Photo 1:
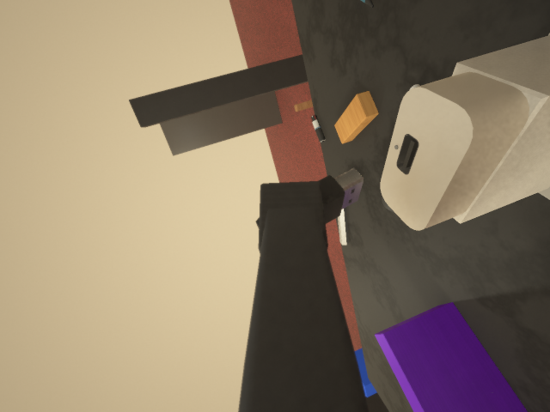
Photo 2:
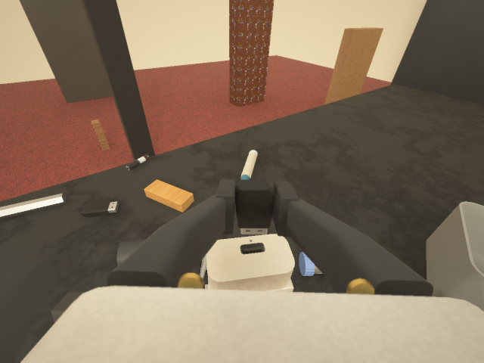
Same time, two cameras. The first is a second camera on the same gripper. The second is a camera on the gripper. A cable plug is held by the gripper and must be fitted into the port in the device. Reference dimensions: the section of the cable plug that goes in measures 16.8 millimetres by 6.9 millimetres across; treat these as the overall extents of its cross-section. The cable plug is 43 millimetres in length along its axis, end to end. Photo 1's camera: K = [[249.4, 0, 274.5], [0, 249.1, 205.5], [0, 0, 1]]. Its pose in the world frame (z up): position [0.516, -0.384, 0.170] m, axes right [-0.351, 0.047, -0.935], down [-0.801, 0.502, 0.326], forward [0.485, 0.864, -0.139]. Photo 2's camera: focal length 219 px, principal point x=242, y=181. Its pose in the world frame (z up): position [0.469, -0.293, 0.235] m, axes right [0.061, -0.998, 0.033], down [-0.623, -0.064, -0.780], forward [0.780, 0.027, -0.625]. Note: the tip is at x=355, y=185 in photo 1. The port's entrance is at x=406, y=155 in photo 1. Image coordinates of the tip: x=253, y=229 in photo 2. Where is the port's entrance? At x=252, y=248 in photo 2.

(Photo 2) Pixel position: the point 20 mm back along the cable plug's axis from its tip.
x=254, y=211

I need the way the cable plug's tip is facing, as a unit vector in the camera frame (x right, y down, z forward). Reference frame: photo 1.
[0.87, -0.46, 0.15]

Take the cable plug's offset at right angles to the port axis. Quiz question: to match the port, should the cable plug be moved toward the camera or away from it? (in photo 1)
Away from it

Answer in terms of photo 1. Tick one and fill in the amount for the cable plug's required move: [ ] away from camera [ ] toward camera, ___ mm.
Away from camera, 1.8 mm

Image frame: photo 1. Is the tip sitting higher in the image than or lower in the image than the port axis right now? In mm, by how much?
4.8 mm lower

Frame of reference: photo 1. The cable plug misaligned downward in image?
Yes

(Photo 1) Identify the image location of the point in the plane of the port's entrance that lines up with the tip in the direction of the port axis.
x=413, y=164

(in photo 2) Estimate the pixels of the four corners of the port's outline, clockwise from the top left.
x=240, y=245, x=262, y=242, x=265, y=251, x=241, y=254

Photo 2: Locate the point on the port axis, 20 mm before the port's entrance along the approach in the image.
x=254, y=231

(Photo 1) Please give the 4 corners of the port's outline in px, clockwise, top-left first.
x=406, y=133, x=419, y=142, x=407, y=175, x=396, y=165

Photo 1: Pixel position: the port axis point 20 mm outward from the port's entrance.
x=365, y=169

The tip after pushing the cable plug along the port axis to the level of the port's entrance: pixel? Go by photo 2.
x=251, y=254

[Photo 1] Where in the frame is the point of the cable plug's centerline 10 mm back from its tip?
x=335, y=196

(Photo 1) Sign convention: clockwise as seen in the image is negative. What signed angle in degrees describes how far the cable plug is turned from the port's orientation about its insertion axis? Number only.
-10

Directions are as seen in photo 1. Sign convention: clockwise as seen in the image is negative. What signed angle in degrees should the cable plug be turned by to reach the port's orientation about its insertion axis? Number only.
10

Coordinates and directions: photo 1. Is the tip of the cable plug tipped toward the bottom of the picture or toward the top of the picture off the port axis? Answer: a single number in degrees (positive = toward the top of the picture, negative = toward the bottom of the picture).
9

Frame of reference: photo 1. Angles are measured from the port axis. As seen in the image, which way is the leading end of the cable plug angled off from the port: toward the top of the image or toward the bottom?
top

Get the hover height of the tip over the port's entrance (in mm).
27.5
